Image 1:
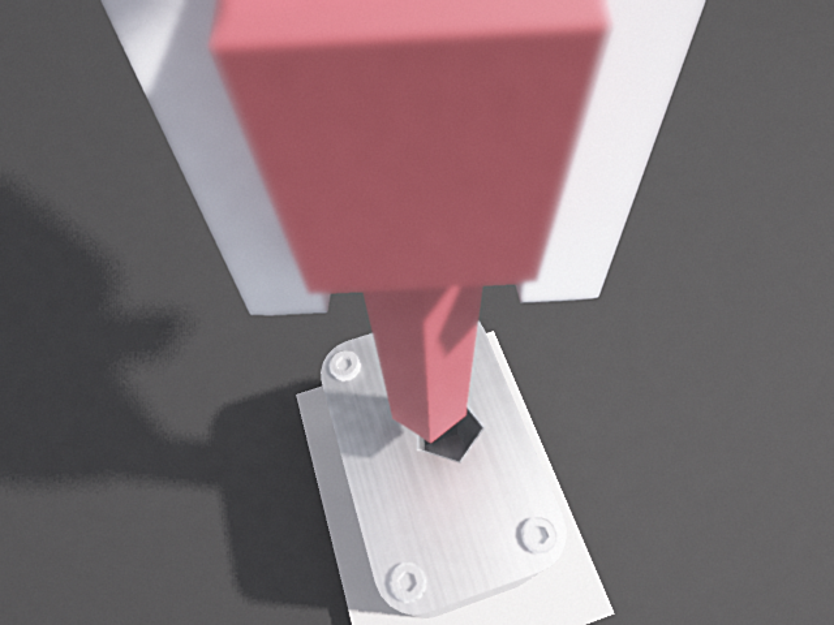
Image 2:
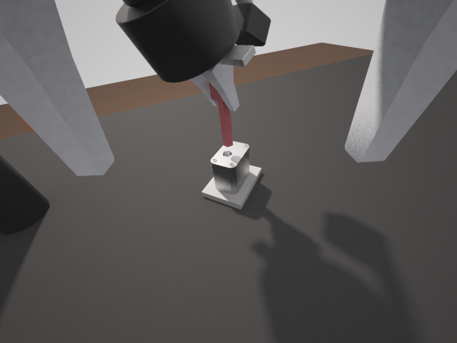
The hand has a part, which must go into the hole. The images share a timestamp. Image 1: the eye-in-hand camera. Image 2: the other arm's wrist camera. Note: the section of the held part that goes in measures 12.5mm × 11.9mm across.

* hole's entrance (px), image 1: x=447, y=427
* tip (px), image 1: x=428, y=406
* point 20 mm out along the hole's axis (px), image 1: x=446, y=392
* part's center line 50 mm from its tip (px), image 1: x=420, y=250
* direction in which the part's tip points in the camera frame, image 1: [0.03, 0.45, 0.89]
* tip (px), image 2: x=228, y=144
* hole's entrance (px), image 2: x=227, y=153
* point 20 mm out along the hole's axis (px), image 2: x=225, y=140
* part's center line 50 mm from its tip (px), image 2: x=224, y=105
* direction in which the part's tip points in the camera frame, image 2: [0.09, 0.76, 0.64]
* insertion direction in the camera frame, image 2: [0.09, 0.75, 0.66]
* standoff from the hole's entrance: 0.0151 m
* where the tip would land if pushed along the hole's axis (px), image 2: x=229, y=154
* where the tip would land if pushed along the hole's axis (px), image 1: x=431, y=431
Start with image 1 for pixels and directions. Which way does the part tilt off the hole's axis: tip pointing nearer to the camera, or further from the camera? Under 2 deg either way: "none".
none
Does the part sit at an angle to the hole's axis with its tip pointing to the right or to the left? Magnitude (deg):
left, 1 deg
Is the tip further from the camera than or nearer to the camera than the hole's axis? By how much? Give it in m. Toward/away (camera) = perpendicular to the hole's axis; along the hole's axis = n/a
nearer, 0.0005 m
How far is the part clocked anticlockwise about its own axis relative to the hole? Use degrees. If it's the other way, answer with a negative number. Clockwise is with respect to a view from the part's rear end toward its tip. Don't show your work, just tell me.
-16
